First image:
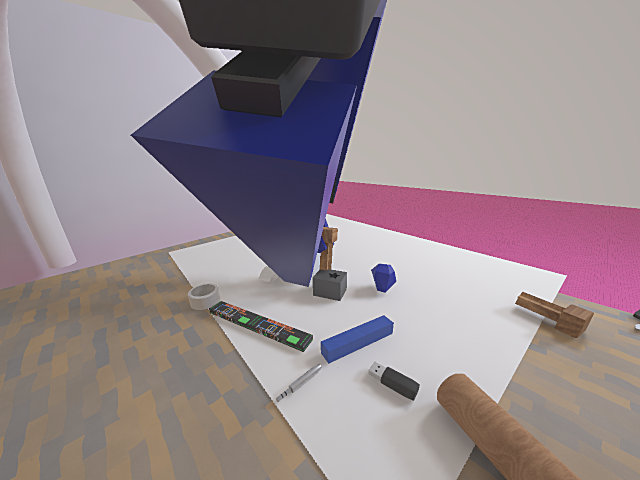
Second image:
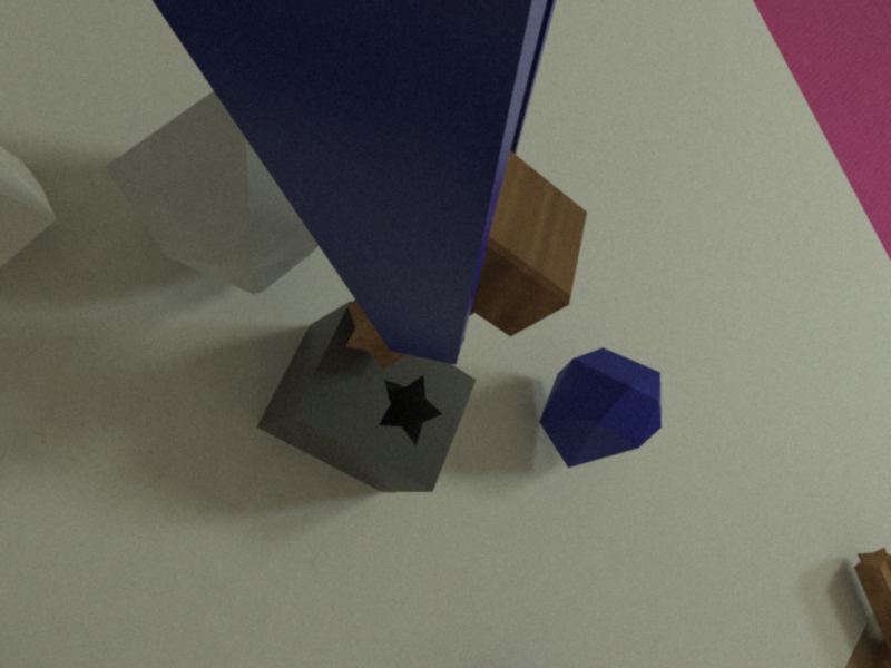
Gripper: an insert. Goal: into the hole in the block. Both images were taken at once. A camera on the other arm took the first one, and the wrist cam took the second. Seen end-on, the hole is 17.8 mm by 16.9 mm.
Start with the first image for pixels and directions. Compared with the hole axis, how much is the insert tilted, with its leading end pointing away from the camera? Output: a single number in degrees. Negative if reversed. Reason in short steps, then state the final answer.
If it were straight, the insert would be seen about 63° from end-on
It's seen about 73° from end-on
Its tail end leans 73 - 63 = 10° farther from the camera, so its leading end points closer to the camera
Answer: -10
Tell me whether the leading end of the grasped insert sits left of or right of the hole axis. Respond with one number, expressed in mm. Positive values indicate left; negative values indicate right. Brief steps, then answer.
Leading end at (324, 269), hole at (333, 275)
Gap along the axis ≈ 1.7 mm
Pushed straight in, it lands at (324, 270)
Its miss has a component of 8.8 px left
Scale that way ≈ 0.73 px/mm
Offset = 8.8 / 0.73 = 12.1 mm
Answer: +12.1
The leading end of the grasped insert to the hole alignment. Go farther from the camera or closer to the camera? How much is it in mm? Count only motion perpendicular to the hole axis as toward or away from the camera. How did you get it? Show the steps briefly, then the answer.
The first image: leading end at (324, 269), hole at (333, 275)
The second image: leading end at (373, 334), hole at (409, 407)
Let g be the gap along the axis, d the offset away from the first image's camera, and s the offset to the right in the first image
s ≈ -12.0 mm
In the first image it looks 8.9 mm out along the axis: 0.88 g + 0.48 d + 0.01 s = 8.9
In the second image it looks -18.7 mm across the axis (down is positive): -0.94 d + 0.33 s = -18.7
Solving: g = 1.7 mm, d = 15.7 mm
Answer: closer, 15.7 mm
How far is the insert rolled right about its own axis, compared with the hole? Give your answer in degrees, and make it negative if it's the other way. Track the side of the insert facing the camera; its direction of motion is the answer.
0
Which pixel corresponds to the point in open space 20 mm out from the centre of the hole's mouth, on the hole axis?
(333, 262)
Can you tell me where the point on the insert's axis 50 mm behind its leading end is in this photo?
(327, 233)
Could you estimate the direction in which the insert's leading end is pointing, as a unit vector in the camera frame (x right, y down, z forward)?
[-0.05, 0.98, 0.22]
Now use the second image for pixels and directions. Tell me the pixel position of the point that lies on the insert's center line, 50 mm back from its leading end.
(508, 238)
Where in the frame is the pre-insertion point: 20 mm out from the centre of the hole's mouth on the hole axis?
(452, 397)
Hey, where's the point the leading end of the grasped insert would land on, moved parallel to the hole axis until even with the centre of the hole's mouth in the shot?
(370, 335)
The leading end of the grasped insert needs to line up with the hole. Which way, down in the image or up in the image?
down
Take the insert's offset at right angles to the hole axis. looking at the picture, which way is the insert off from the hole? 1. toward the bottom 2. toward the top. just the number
2
